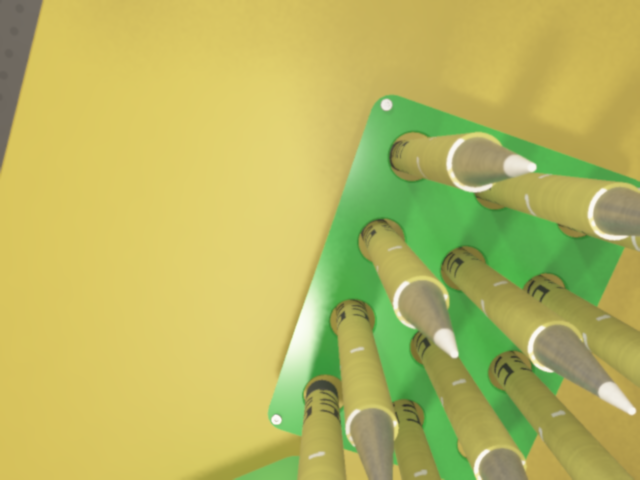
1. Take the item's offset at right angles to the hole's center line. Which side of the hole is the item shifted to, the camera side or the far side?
The camera side, 3.6 mm.
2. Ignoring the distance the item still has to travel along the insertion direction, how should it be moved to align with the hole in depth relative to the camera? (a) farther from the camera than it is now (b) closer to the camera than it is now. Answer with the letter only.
a
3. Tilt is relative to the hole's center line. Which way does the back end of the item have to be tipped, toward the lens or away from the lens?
Away from the lens
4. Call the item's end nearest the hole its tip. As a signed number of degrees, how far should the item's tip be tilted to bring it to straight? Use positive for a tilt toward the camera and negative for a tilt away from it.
+11°
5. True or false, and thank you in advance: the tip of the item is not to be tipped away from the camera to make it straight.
True
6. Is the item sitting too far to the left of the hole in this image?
Yes
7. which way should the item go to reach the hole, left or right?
right
